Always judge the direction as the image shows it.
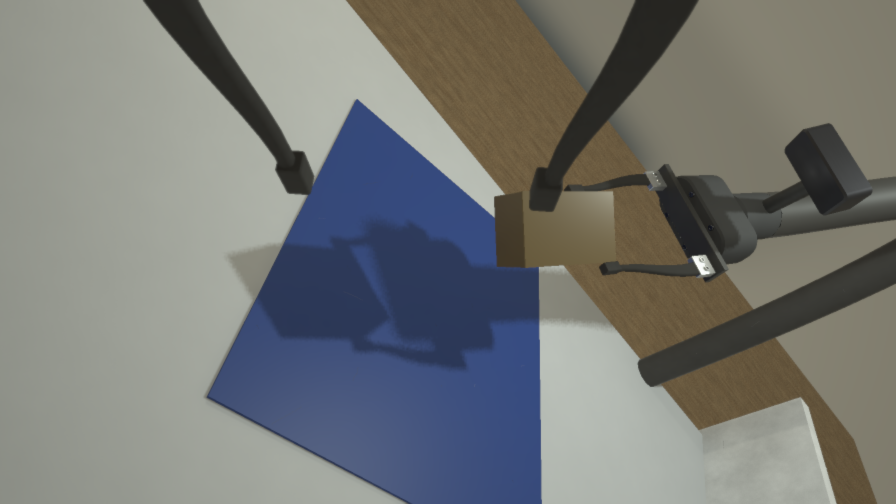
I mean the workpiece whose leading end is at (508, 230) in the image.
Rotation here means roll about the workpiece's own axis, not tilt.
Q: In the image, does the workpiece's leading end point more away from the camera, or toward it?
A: Toward

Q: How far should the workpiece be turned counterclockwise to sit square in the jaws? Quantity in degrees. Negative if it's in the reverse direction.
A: +30

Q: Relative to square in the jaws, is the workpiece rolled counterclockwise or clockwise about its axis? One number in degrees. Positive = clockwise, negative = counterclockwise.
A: +30
